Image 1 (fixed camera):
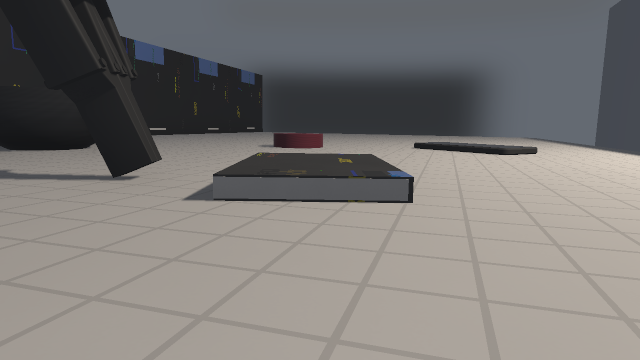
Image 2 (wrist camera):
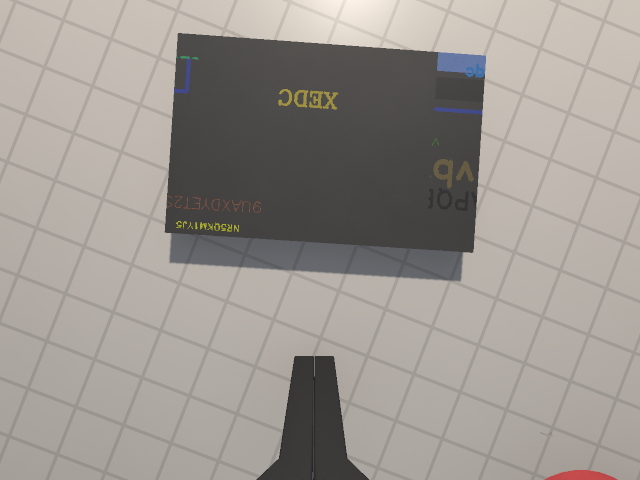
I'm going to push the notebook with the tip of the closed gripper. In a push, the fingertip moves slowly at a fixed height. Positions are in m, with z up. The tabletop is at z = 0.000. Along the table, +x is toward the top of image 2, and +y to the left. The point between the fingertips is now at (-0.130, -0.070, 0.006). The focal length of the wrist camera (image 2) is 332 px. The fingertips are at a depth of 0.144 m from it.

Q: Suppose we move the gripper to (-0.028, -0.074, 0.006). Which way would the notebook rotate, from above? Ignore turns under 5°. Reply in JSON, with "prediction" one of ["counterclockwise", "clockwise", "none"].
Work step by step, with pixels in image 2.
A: The push goes from (314, 377) to (324, 142).
In image 2, it goes mostly up.
The center of mass is at (326, 147).
The push's line passes through the center of mass.
Pushing up, through the center of mass, slides it with almost no turn.
Answer: {"prediction": "none"}

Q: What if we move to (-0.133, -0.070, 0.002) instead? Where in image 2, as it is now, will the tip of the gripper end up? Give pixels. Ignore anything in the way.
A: (314, 380)

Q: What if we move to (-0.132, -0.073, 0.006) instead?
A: (321, 382)
